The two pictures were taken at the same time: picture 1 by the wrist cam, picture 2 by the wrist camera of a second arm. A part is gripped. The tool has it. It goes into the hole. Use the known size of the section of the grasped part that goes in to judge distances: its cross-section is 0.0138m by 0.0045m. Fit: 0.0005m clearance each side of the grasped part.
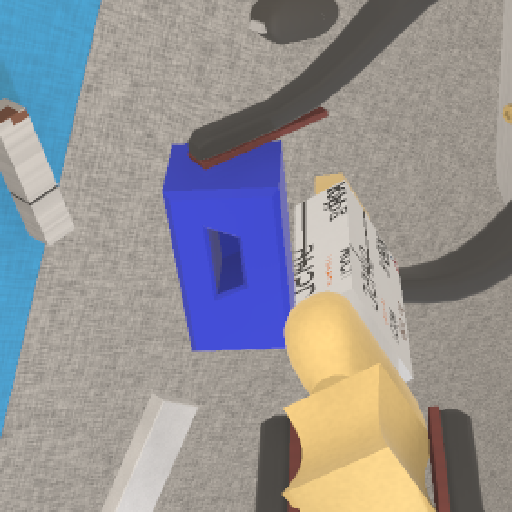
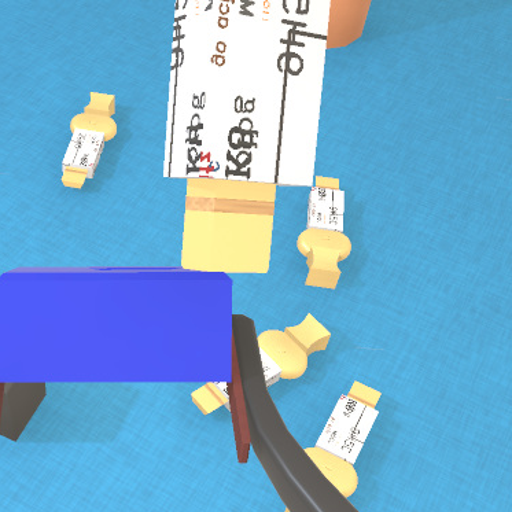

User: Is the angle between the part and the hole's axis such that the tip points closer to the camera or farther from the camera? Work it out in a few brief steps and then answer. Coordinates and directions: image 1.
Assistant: If it were straight, the part would be seen about 32° from end-on
It's seen about 28° from end-on
Its back end leans 32 - 28 = 4° closer to the camera, so its tip points farther from the camera
Answer: Farther
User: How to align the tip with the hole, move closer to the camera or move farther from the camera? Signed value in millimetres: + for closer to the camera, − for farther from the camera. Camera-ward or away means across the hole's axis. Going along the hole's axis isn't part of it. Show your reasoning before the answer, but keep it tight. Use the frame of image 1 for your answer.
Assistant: Image 1: tip at (345, 199), hole at (226, 263)
Image 2: tip at (230, 270), hole at (134, 268)
Let g be the gap along the axis, d the offset away from image 1's camera, and s the offset to the right in image 1
s ≈ 21.2 mm
In image 1 it looks -14.1 mm out along the axis: 0.59 g + 0.81 d - 0.07 s = -14.1
In image 2 it looks -0.4 mm out along the axis: 1.0 g + 0.01 d - 0.05 s = -0.4
Solving: g = 0.8 mm, d = -16.2 mm
Answer: -16.2
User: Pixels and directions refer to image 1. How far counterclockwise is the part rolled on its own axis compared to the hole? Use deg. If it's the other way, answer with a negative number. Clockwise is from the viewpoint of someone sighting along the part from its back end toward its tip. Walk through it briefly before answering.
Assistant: Across its tip, its midline runs from (335, 205) to (355, 194)
Matched to the hole, that would run from (333, 200) to (357, 199)
So it's rolled about 27° counterclockwise
Answer: 27
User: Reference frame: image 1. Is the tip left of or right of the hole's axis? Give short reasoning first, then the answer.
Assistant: Tip at (345, 199), hole at (226, 263)
Gap along the axis ≈ 0.8 mm
Pushed straight in, it lands at (345, 197)
Its miss has a component of 115.0 px right
Scale that way ≈ 5.44 px/mm
Offset = 115.0 / 5.44 = 21.1 mm
Answer: Right
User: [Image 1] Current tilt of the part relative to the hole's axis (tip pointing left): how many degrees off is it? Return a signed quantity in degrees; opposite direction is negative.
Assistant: 1
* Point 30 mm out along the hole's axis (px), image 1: (214, 368)
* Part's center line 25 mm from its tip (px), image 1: (350, 275)
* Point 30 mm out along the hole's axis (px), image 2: (134, 89)
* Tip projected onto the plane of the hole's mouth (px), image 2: (230, 276)
